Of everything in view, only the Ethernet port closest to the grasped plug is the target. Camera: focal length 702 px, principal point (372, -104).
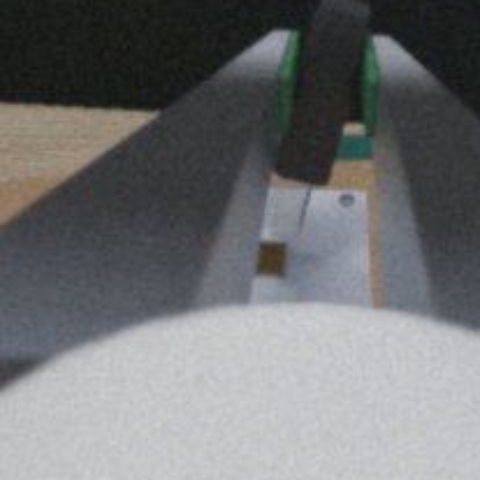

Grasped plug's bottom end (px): (285, 224)
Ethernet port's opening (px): (269, 258)
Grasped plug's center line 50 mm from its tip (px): (340, 28)
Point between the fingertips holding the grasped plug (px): (330, 57)
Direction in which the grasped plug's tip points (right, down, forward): [-0.27, 0.96, 0.12]
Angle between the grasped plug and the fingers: 90 degrees
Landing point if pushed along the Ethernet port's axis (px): (283, 257)
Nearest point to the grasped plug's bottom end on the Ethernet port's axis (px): (271, 224)

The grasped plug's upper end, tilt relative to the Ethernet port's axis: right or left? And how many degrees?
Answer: Right, 12 degrees

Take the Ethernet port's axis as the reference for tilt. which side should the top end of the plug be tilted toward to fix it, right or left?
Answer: left
